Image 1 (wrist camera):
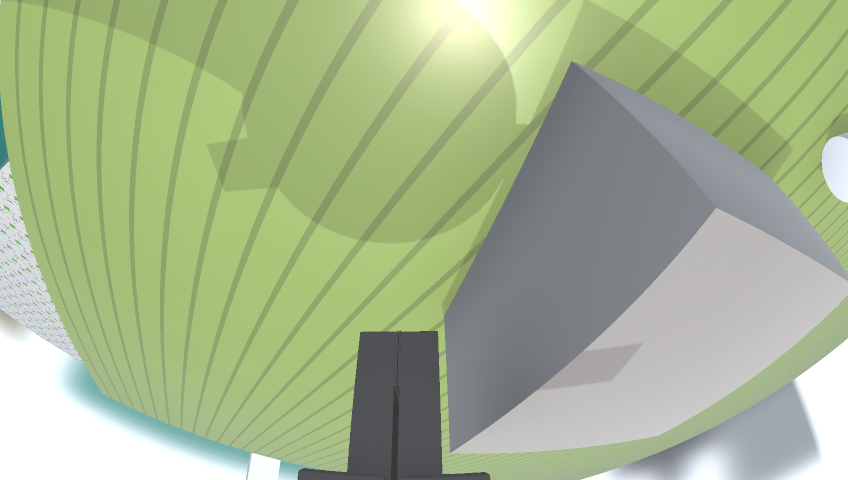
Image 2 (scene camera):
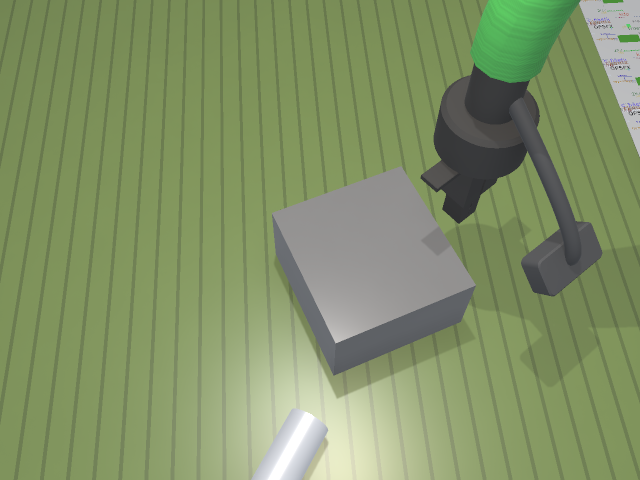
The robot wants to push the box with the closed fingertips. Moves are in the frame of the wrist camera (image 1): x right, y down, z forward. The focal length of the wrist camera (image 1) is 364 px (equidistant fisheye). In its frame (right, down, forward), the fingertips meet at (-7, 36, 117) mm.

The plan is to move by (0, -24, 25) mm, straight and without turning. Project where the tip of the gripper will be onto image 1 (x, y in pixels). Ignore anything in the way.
(404, 271)

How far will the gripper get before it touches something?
All the way

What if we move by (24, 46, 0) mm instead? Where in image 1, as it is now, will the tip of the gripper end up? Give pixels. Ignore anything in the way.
(470, 461)

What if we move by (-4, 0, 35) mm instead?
(396, 324)

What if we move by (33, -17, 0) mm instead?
(502, 299)

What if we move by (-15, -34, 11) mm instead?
(361, 246)
